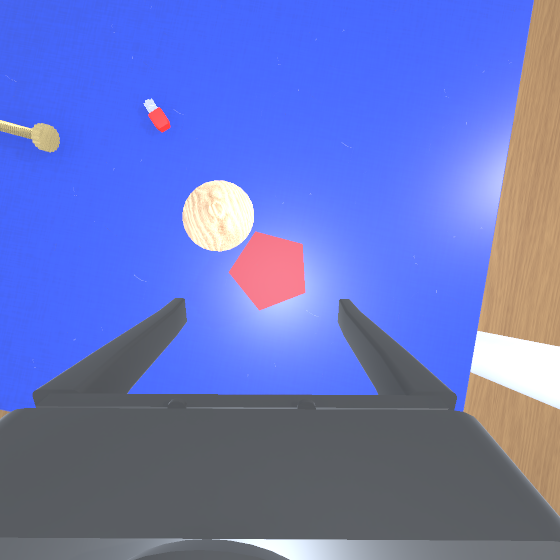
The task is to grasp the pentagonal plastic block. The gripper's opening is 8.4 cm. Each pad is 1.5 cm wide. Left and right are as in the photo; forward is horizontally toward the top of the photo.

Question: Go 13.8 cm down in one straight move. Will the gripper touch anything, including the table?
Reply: No.
